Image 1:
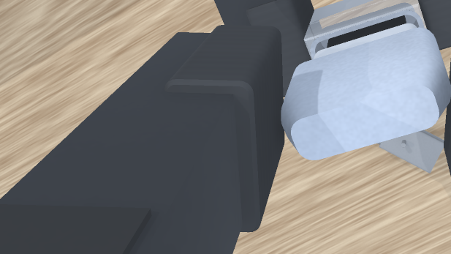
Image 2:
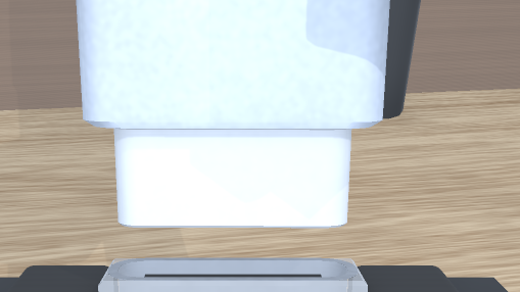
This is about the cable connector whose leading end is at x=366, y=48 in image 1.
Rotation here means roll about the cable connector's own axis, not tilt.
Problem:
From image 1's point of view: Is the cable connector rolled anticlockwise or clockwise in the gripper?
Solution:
Anticlockwise

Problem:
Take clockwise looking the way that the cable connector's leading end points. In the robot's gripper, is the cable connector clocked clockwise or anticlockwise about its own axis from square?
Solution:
Anticlockwise

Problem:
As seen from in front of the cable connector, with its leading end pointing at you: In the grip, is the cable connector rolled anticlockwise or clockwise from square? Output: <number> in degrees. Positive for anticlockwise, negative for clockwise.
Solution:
-20
